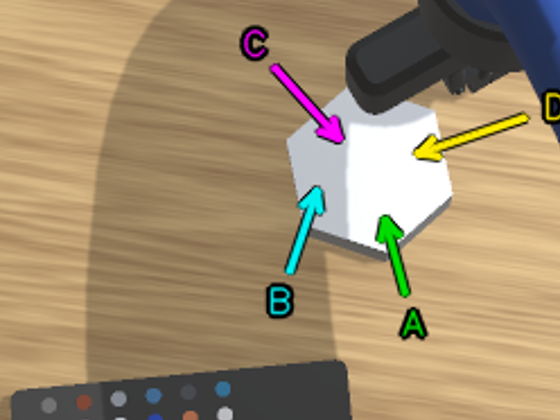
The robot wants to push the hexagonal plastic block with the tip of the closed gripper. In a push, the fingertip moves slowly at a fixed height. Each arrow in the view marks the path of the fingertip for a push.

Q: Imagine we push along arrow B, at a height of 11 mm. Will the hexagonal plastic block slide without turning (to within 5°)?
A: No
